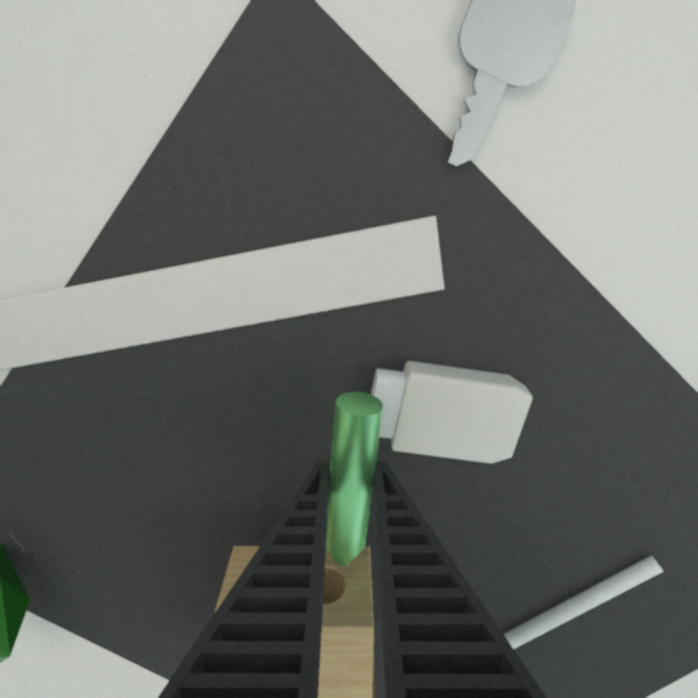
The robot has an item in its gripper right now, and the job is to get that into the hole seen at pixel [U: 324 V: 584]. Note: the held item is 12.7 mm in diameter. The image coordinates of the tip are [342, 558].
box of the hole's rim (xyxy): [303, 567, 345, 602]
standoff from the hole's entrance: 7 mm
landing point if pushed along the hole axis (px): [342, 573]
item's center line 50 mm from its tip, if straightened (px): [340, 423]
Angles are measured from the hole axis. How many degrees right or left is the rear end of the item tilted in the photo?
5.3° right.
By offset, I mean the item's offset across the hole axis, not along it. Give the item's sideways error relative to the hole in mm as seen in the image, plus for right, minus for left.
+6 mm
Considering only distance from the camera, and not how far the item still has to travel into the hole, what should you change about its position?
Move it closer to the camera
